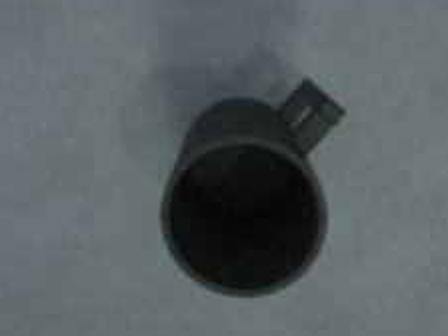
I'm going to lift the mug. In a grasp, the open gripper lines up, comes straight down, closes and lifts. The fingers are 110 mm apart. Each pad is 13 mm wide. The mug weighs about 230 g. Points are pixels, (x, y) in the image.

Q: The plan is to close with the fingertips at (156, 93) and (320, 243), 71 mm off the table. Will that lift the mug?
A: Yes
